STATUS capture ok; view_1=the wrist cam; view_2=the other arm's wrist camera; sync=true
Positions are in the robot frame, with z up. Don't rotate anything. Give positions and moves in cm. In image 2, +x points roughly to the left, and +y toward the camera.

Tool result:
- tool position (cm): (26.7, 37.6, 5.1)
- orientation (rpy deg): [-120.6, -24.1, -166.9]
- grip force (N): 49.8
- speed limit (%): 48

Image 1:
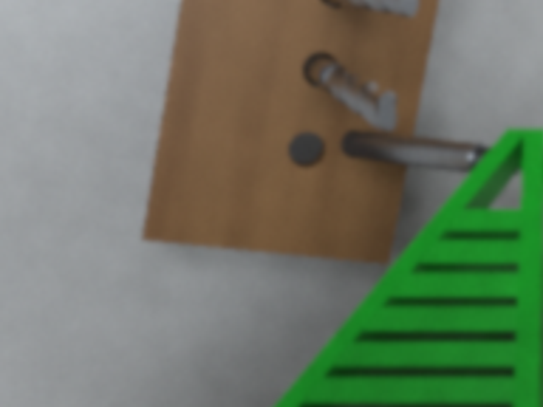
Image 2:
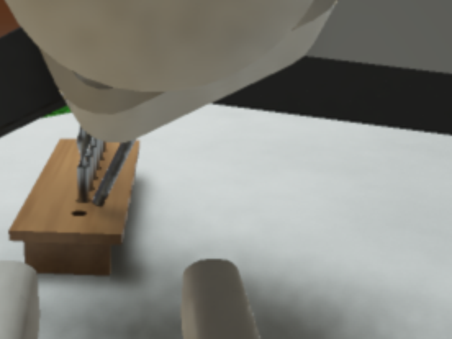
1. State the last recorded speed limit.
48%
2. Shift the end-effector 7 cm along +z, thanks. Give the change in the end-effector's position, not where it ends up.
(0.0, 0.0, 7.0)
